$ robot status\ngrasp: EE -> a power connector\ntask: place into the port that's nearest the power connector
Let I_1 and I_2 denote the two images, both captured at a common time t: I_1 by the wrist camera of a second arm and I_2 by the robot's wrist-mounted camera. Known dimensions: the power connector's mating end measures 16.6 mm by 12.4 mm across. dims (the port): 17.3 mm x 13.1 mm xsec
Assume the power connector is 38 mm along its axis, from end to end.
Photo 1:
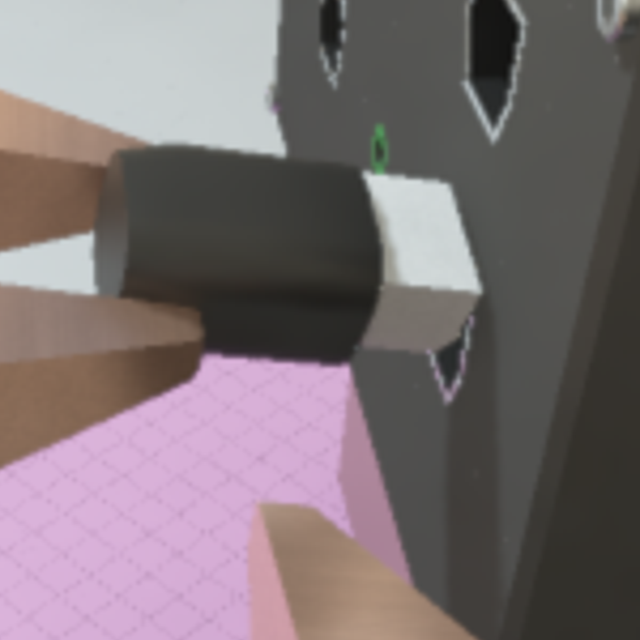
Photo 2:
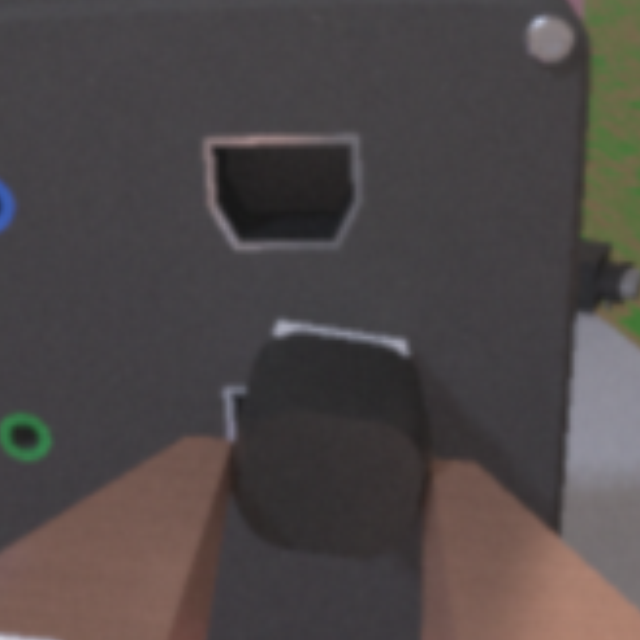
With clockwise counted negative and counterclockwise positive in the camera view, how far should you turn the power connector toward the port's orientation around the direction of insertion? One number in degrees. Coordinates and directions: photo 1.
+10.8°

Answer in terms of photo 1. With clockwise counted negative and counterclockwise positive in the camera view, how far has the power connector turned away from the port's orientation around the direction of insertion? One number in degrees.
-10.8°

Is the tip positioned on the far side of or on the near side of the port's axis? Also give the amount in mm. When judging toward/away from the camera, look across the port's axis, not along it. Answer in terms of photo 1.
10.5 mm to the near side

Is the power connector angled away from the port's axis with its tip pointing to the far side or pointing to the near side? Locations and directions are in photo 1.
far side

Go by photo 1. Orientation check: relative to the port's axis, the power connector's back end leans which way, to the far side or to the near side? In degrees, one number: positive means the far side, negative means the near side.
-8.9

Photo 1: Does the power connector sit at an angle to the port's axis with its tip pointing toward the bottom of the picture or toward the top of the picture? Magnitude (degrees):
7.6° down

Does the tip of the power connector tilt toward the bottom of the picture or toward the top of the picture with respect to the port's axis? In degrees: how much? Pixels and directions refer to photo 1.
7.6° down
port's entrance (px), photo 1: (444, 321)
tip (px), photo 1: (445, 276)
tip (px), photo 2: (333, 376)
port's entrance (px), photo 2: (297, 434)
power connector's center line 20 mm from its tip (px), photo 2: (332, 427)
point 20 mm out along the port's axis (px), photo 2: (285, 519)
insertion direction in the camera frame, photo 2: [-0.03, -0.53, 0.85]
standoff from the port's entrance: 2.6 mm
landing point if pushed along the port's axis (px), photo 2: (334, 367)
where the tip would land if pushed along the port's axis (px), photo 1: (467, 275)

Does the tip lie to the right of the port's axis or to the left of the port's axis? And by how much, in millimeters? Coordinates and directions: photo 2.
3.9 mm right

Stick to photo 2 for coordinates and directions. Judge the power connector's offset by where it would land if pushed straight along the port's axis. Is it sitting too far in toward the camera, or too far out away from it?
Too far in toward the camera
